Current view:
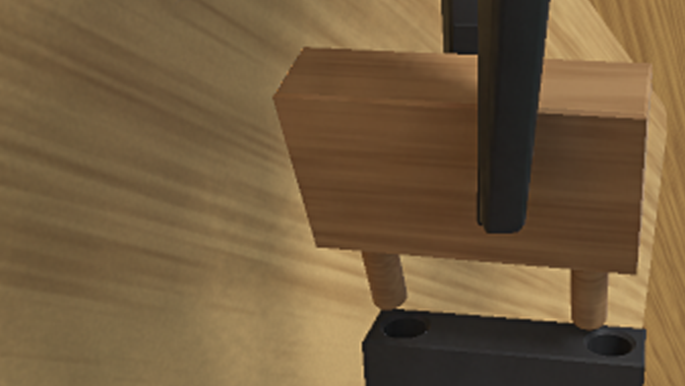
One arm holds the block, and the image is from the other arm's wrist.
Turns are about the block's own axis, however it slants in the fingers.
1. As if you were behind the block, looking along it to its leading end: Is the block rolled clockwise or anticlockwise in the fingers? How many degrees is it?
24° clockwise
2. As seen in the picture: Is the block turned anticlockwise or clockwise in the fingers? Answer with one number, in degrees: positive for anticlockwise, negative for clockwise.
-24
